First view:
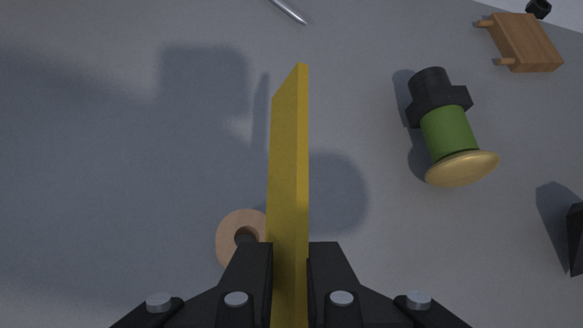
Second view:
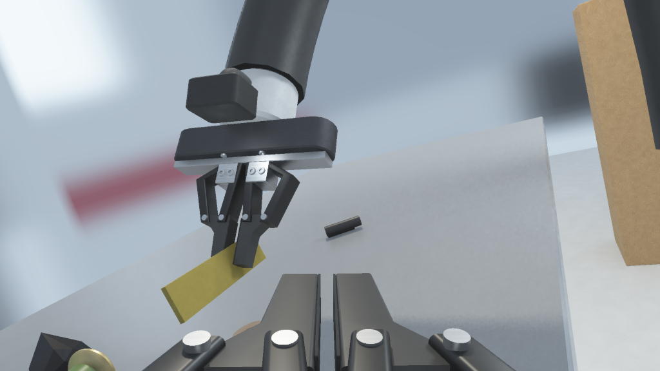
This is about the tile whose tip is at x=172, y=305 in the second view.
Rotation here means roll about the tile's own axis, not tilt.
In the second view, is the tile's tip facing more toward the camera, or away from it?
toward
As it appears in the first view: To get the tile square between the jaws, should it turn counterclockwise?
yes
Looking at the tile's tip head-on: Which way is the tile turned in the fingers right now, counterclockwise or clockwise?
counterclockwise
